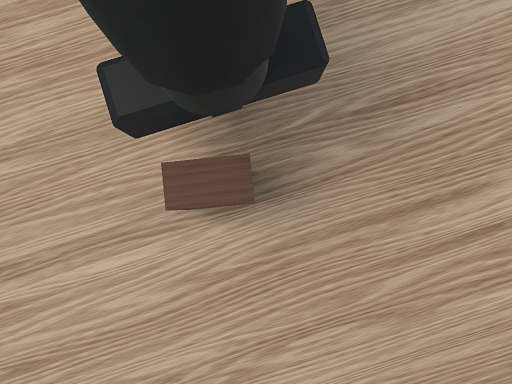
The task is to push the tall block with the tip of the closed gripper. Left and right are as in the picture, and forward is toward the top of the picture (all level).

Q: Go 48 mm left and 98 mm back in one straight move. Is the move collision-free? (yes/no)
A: no
